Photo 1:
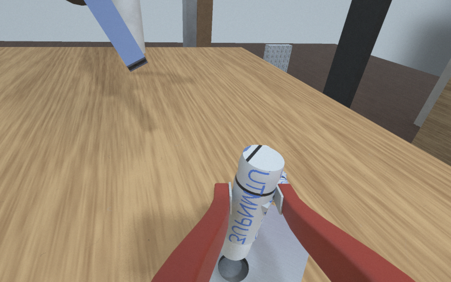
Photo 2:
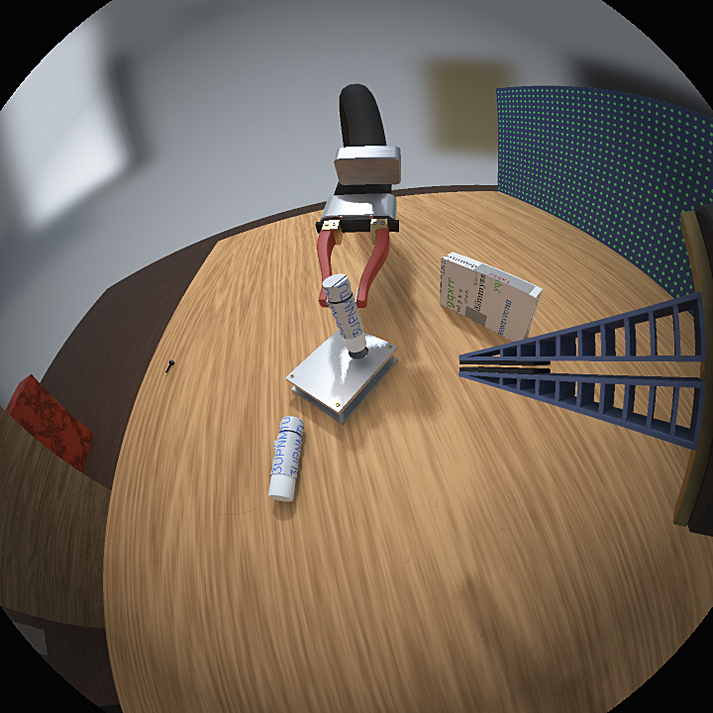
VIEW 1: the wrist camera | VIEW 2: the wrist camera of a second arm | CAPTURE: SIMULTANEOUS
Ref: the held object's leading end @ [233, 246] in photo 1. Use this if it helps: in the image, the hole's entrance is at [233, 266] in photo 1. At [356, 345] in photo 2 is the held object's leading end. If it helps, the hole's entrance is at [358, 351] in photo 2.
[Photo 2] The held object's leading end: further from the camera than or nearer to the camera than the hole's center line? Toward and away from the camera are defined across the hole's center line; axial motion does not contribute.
Nearer

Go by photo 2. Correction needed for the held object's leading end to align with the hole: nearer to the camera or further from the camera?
Further

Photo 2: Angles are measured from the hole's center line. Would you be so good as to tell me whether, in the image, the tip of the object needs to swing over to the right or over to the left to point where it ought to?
It needs to swing 6° over to the left.

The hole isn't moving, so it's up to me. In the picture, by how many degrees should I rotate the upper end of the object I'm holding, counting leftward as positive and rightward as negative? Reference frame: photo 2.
-6°

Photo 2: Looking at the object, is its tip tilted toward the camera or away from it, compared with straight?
toward

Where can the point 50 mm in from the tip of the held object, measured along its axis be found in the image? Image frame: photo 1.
[251, 192]

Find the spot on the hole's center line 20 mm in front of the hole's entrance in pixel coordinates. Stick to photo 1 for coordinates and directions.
[236, 248]

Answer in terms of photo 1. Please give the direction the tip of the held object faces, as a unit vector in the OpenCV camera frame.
[-0.18, 0.83, 0.53]

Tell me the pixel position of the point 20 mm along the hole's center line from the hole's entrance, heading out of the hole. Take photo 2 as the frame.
[355, 337]

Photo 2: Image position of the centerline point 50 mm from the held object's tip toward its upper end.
[342, 304]

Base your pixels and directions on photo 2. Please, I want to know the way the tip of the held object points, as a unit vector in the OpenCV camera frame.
[0.24, 0.68, 0.69]

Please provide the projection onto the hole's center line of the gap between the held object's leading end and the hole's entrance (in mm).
14.7 mm

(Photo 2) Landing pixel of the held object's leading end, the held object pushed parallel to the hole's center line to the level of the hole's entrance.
[358, 355]

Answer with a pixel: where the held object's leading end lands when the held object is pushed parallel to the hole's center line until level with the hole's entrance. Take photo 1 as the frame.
[231, 258]
